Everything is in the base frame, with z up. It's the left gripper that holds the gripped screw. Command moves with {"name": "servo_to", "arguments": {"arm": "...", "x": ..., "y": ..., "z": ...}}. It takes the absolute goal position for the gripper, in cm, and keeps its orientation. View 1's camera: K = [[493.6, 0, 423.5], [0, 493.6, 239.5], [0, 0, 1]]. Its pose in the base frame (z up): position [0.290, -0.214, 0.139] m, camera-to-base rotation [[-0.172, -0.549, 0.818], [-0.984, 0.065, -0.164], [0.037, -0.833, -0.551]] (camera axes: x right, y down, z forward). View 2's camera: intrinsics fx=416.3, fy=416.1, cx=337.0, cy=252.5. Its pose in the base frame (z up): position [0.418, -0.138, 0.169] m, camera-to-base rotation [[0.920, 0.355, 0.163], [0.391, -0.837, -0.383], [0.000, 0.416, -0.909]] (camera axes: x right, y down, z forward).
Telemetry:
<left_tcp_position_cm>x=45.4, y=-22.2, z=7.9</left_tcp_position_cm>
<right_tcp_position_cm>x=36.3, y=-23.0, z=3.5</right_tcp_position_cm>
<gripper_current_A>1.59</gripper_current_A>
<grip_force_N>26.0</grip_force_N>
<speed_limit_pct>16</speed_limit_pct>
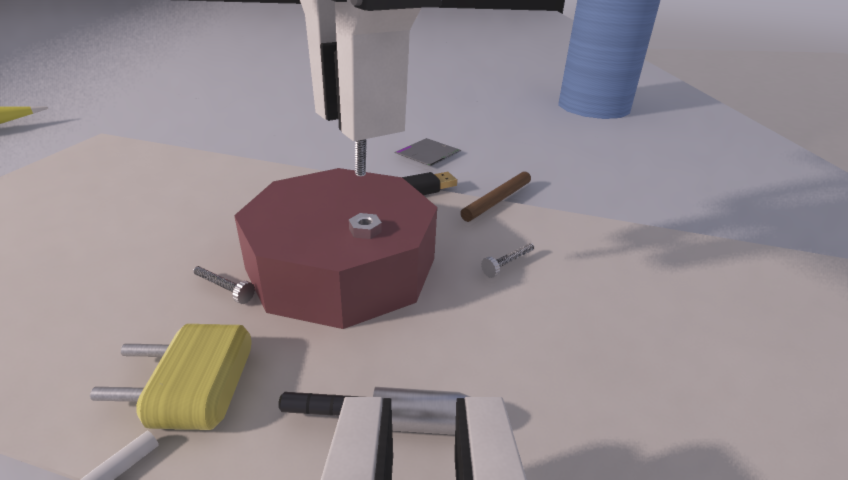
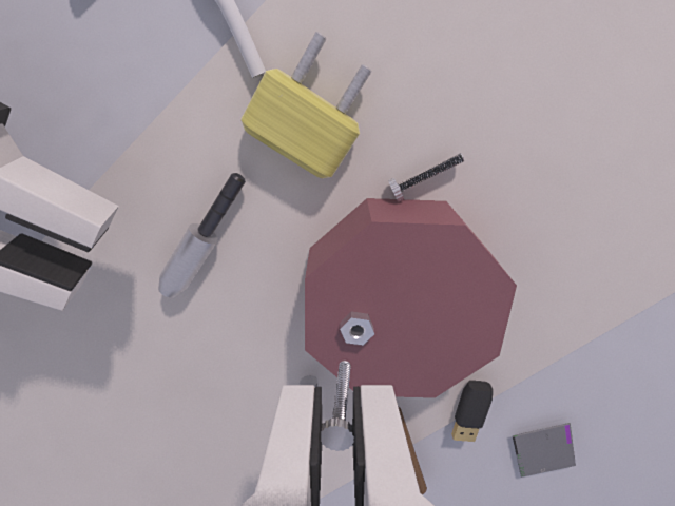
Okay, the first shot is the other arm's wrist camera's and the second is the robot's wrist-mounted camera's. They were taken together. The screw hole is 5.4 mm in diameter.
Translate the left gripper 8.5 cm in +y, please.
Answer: {"name": "servo_to", "arguments": {"arm": "left", "x": 45.4, "y": -13.7, "z": 7.9}}
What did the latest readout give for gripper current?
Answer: 1.59 A
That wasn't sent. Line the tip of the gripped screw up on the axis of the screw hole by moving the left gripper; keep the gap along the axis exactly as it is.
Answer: {"name": "servo_to", "arguments": {"arm": "left", "x": 46.0, "y": -22.3, "z": 7.9}}
